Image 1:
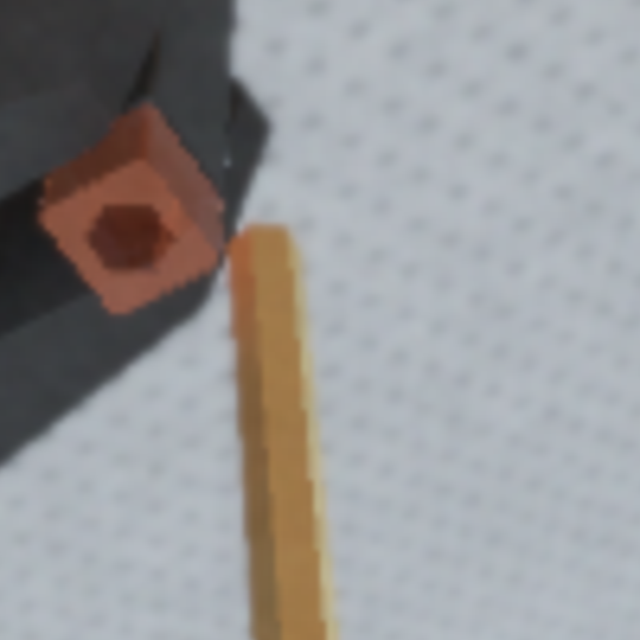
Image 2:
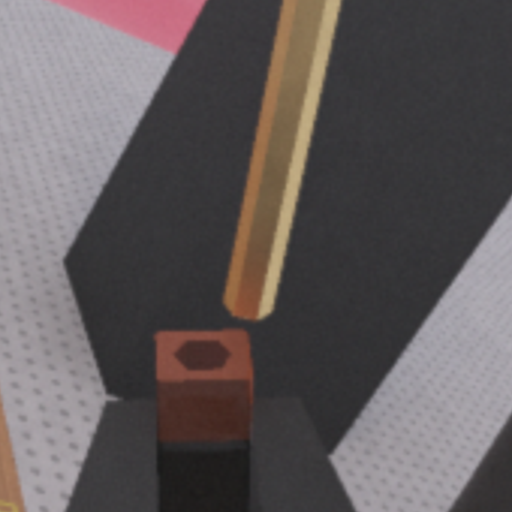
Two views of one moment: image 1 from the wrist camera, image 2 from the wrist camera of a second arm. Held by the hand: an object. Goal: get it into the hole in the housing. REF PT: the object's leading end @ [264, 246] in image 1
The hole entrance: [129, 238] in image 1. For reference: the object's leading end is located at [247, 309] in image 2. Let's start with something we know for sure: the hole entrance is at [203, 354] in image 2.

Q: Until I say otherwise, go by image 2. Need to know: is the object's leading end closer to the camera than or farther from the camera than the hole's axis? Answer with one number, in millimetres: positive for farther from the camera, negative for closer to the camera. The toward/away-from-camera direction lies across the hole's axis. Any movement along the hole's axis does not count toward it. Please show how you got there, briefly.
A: Image 2: tip at [247, 309], hole at [203, 354]
Image 1: tip at [264, 246], hole at [129, 238]
Let g be the gap along the axis, d the offset away from image 2's camera, and s the offset to the right in image 2
s ≈ 3.5 mm
In image 2 it looks 3.8 mm out along the axis: 0.83 g + 0.56 d - 0.01 s = 3.8
In image 1 it looks -0.5 mm out along the axis: 0.52 g - 0.51 d + 0.69 s = -0.5
Solving: g = 0.5 mm, d = 6.2 mm
=> 6.2

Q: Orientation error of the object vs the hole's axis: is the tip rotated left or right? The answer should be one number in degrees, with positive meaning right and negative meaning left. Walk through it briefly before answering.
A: Tip at [247, 309]
20 mm back along its center line: [293, 86]
If it were straight, that would be at [253, 83]
The difference has a component of 40.6 px right
At about 13.35 px/mm, that's 40.6 / 13.35 = 3.0 mm
Its back end leans asin(3.0 / 20) = 9° that way, so its tip points left
=> -9

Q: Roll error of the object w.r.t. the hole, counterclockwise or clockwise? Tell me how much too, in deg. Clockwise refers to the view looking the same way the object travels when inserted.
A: Clockwise, 11 degrees
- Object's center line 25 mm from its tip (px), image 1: [291, 590]
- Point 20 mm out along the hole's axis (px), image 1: [101, 461]
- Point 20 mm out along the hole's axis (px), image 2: [204, 120]
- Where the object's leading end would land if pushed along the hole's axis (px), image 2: [246, 313]
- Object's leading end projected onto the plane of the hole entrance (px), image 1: [264, 242]

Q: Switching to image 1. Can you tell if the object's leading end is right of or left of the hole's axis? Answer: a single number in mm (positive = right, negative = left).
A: 7.1

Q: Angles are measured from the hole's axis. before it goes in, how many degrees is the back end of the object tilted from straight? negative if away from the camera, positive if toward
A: -7°

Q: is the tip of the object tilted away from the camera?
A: no
